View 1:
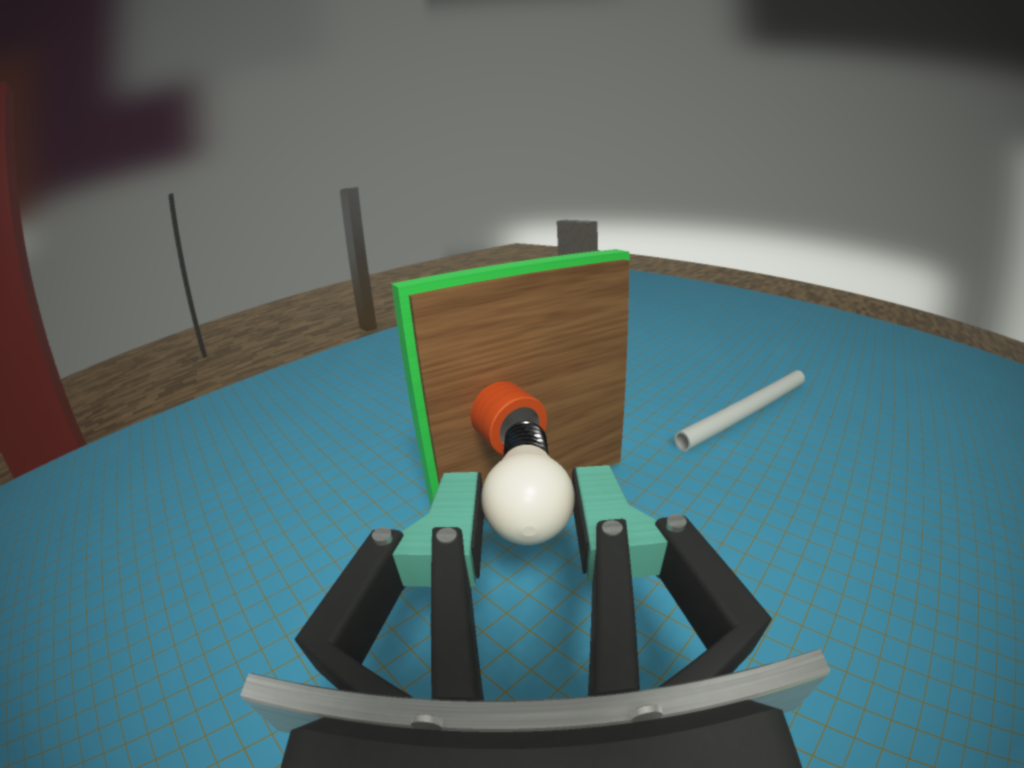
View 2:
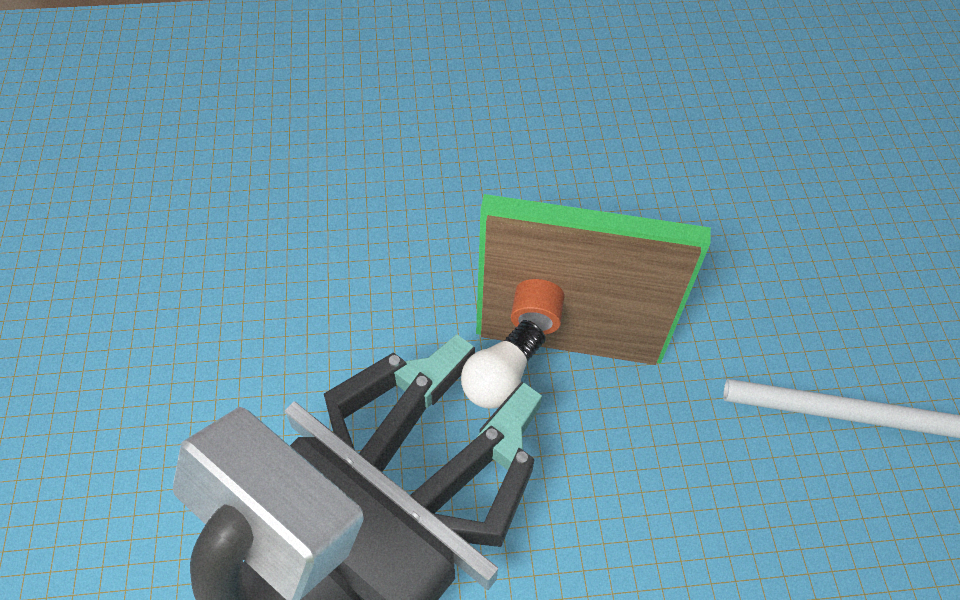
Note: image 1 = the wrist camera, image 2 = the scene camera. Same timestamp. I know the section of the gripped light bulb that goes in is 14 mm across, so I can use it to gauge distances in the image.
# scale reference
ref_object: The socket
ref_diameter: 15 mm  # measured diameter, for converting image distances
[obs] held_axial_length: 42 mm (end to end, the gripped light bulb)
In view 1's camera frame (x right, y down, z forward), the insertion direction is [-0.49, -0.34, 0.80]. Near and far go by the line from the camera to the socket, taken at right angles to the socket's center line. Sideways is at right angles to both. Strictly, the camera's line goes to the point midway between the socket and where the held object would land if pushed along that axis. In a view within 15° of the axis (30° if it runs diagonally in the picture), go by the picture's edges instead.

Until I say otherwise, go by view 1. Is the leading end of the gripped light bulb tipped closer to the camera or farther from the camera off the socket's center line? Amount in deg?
18° farther
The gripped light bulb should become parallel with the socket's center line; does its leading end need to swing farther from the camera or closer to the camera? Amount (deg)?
18° closer
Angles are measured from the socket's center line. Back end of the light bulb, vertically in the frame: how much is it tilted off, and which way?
24°, down
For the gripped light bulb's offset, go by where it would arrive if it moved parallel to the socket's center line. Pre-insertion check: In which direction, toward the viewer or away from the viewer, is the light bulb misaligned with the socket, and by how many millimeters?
Away from the viewer, 2 mm
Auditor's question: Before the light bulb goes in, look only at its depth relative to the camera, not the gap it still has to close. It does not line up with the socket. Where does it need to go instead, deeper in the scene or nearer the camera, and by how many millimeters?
Nearer the camera, 2 mm
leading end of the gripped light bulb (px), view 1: [525, 438]
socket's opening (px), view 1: [519, 428]
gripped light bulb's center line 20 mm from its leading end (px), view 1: [526, 476]
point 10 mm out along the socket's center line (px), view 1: [536, 441]
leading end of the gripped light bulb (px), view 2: [533, 330]
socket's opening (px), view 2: [535, 321]
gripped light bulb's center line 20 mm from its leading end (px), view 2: [505, 362]
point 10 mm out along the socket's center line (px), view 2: [532, 341]
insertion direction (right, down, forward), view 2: [0.17, -0.83, 0.54]
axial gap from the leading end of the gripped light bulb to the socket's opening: 3 mm
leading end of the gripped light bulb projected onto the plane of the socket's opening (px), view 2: [534, 324]
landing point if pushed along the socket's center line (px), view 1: [520, 434]
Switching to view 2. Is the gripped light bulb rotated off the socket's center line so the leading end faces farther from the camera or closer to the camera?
closer
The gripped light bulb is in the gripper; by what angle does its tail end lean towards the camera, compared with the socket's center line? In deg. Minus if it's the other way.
-2
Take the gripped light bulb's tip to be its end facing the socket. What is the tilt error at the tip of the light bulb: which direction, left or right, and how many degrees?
Right, 29°
